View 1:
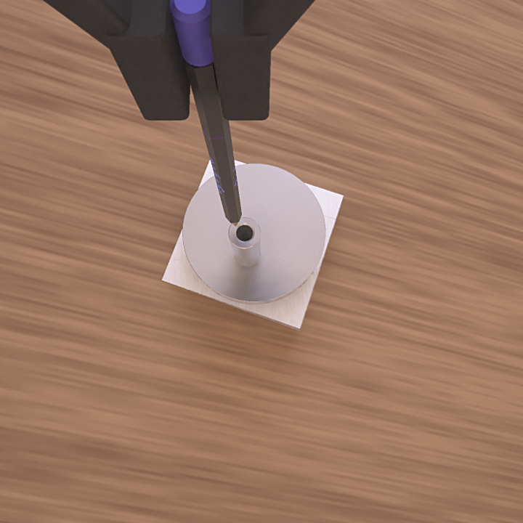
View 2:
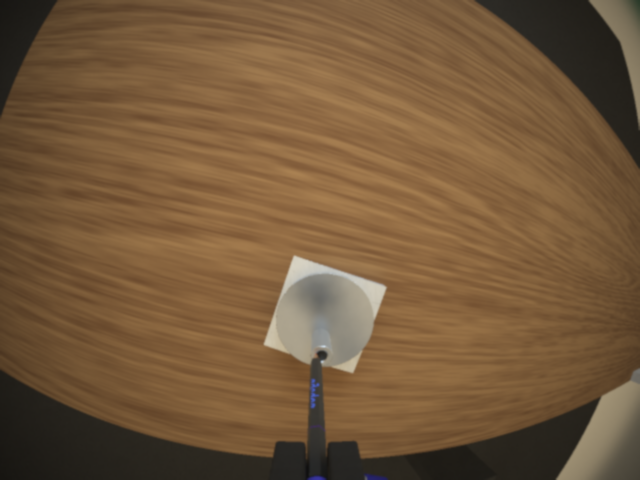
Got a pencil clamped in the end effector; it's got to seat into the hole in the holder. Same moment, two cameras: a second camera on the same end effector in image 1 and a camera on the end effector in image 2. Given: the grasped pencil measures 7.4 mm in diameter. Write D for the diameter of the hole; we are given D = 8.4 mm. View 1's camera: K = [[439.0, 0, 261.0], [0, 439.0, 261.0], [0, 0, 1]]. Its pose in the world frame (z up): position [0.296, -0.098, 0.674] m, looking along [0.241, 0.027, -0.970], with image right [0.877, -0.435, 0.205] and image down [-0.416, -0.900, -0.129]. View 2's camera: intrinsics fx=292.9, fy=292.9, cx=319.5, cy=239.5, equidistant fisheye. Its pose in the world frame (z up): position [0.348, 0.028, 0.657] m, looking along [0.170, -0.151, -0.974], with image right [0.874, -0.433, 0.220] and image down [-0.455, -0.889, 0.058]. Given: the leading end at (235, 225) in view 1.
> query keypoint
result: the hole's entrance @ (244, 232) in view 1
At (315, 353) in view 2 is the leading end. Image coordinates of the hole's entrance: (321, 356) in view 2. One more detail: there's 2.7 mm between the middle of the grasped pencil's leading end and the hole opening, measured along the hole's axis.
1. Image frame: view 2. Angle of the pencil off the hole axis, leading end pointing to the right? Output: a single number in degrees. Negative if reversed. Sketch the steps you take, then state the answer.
Leading end at (315, 353)
50 mm back along its center line: (316, 386)
If it were straight, that would be at (316, 386)
The difference has a component of 0.0 px to the left
At about 1.84 px/mm, that's 0.0 / 1.84 = 0.0 mm
Its tail end leans asin(0.0 / 50) = 0° that way
Answer: 0

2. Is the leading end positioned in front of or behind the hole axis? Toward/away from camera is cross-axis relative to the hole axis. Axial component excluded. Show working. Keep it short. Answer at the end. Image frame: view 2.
View 2: leading end at (315, 353), hole at (321, 356)
View 1: leading end at (235, 225), hole at (244, 232)
Let g be the gap along the axis, d the offset away from view 2's camera, and s the offset to the right in view 2
s ≈ -4.0 mm
In view 2 it looks -1.7 mm out along the axis: 0.37 g + 0.93 d + 0.02 s = -1.7
In view 1 it looks 3.9 mm out along the axis: 0.27 g - 0.96 d - 0.11 s = 3.9
Solving: g = 2.7 mm, d = -2.8 mm
Answer: in front

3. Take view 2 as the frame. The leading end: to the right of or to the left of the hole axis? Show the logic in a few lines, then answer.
Leading end at (315, 353), hole at (321, 356)
Gap along the axis ≈ 2.7 mm
Pushed straight in, it lands at (315, 352)
Its miss has a component of 5.7 px to the left
Scale that way ≈ 1.4 px/mm
Offset = 5.7 / 1.4 = 4.1 mm
Answer: left
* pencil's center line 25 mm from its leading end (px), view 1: (232, 208)
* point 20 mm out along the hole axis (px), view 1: (242, 220)
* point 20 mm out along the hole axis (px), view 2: (322, 367)
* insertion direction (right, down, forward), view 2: [-0.01, 0.01, 1.00]
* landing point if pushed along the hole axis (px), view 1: (236, 227)
